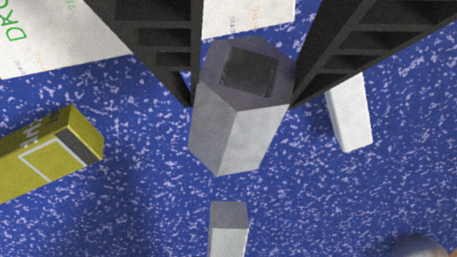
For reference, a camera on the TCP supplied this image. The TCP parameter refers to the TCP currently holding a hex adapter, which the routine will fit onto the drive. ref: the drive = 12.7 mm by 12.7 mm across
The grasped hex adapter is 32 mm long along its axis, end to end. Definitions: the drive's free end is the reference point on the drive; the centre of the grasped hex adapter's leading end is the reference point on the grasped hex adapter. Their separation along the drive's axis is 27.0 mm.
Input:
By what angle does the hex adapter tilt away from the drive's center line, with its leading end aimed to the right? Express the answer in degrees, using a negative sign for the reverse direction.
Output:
-7

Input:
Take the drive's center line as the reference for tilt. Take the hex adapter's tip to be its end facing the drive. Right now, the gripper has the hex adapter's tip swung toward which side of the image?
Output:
Left

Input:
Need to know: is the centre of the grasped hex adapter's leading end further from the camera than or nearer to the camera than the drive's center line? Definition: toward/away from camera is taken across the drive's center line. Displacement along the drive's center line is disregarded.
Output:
Further

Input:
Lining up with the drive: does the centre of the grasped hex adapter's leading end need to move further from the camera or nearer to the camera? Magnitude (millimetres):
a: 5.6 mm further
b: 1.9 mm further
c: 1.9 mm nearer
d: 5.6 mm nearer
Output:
d

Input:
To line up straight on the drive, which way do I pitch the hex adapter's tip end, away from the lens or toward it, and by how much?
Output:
Toward the lens, 19°

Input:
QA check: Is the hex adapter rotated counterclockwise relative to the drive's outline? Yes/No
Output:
No

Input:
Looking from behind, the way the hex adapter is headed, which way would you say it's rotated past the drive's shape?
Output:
Clockwise.
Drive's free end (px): (229, 214)
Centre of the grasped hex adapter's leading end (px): (226, 142)
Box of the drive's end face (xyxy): [210, 200, 249, 229]
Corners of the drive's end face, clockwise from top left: (210, 200), (246, 201), (249, 229), (211, 228)
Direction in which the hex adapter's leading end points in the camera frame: [-0.07, 0.46, 0.88]
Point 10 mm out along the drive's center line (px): (231, 194)
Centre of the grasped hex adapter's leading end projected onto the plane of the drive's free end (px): (221, 201)
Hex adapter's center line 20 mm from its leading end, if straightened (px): (232, 85)
